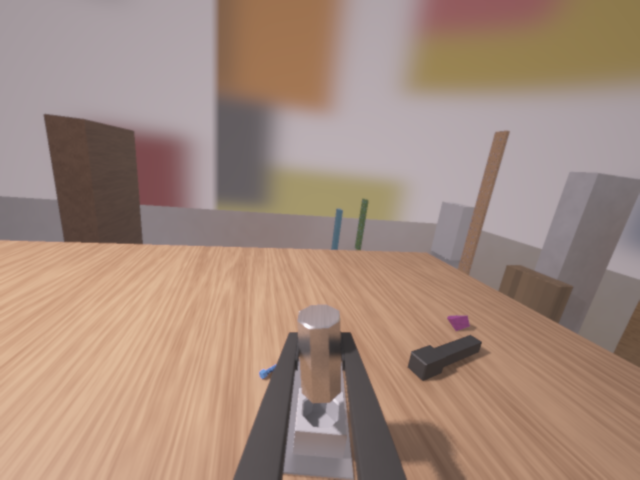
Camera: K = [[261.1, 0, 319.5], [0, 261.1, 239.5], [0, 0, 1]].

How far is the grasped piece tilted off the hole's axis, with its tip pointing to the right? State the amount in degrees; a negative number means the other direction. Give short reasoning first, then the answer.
Tip at (321, 387)
30 mm back along its center line: (319, 344)
If it were straight, that would be at (327, 344)
The difference has a component of 7.3 px to the left
At about 1.78 px/mm, that's 7.3 / 1.78 = 4.1 mm
Its tail end leans asin(4.1 / 30) = 8° that way, so its tip points to the right
Answer: 8
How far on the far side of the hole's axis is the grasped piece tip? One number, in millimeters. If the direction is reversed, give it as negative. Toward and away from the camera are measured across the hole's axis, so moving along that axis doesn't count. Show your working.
Tip at (321, 387), hole at (321, 409)
Gap along the axis ≈ 24.5 mm
Pushed straight in, it lands at (316, 419)
Its miss has a component of 10.7 px nearer to the camera
Scale that way ≈ 1.43 px/mm
Offset = 10.7 / 1.43 = 7.5 mm
Answer: -7.5
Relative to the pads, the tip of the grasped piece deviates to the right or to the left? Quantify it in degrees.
right, 2 deg
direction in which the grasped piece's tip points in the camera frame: [0.03, 0.96, 0.27]
